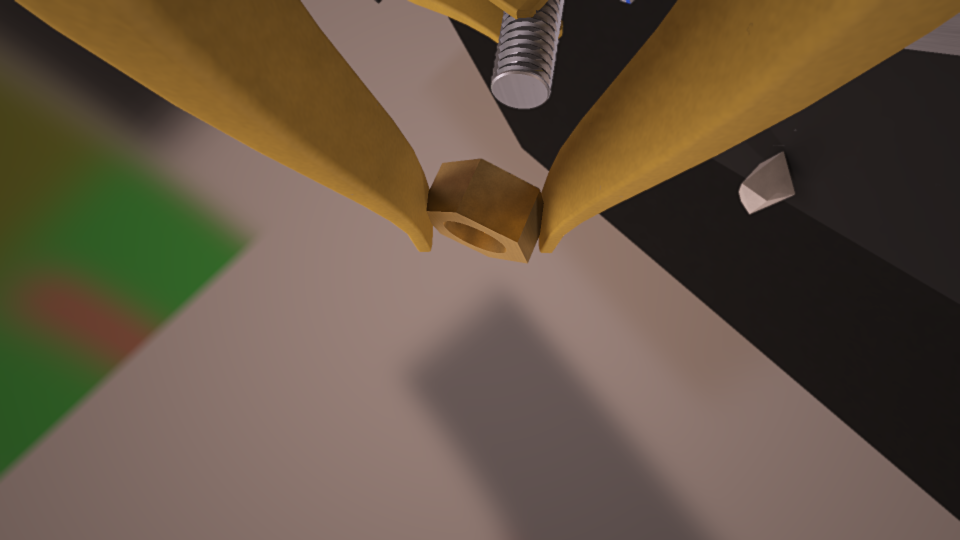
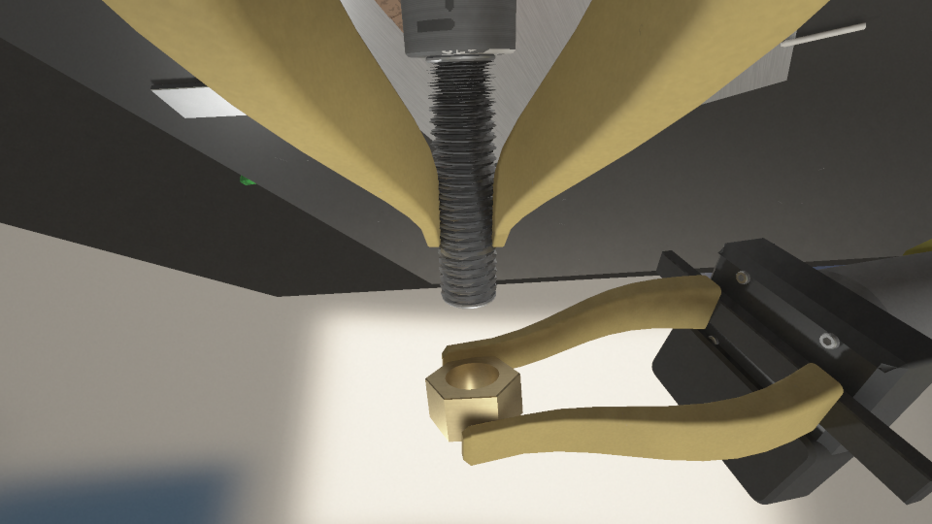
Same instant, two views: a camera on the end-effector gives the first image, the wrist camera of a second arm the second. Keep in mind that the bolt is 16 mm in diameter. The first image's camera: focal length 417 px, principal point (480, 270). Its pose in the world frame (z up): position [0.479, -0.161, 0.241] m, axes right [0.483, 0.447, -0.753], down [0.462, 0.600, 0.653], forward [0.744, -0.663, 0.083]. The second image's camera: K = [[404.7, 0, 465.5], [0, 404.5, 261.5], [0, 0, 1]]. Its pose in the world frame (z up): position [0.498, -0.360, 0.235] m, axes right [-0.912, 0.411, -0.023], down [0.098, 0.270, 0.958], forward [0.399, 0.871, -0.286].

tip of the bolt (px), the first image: (519, 92)
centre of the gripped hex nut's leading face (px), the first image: (496, 189)
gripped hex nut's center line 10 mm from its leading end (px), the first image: (480, 224)
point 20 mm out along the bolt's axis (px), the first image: (508, 162)
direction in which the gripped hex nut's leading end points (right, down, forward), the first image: [0.40, -0.90, 0.17]
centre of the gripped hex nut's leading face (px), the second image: (472, 375)
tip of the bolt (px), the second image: (469, 295)
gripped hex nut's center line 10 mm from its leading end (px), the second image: (474, 404)
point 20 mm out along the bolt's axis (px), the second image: (471, 352)
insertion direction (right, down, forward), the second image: [-0.03, -0.90, -0.43]
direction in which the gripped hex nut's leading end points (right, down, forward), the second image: [-0.09, -0.97, -0.21]
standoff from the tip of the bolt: 27.4 mm
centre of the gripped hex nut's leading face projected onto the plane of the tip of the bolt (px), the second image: (469, 298)
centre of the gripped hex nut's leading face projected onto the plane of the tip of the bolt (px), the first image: (512, 92)
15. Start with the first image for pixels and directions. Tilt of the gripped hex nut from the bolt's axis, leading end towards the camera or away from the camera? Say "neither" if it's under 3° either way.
neither
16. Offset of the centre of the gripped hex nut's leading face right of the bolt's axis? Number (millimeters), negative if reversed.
-1.8
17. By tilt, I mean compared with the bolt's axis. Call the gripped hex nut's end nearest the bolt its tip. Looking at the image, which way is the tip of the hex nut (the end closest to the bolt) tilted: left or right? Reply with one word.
right
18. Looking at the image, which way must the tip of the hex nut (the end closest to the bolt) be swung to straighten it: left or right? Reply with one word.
left
